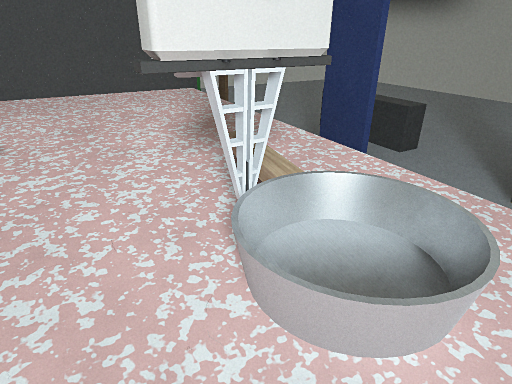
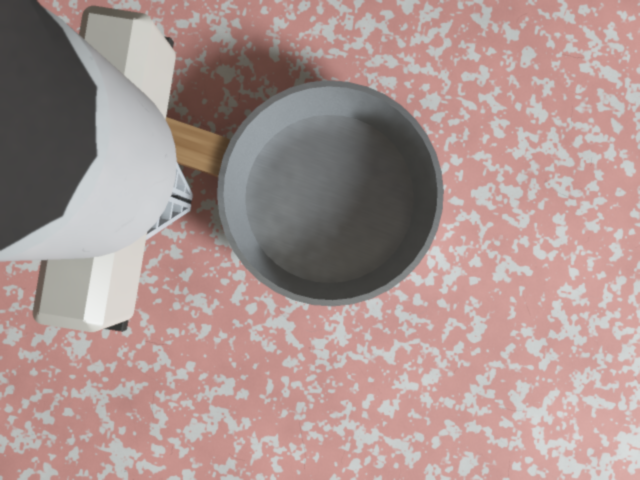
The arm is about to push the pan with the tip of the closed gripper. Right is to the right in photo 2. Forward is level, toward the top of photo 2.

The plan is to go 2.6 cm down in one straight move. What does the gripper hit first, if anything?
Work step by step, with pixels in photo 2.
Path of the gripper's tip: (186, 201) to (196, 205)
Height above the table: 1.3 cm to -1.2 cm
After 1.4 cm, a finger hits the table at (187, 204).
Answer: The table
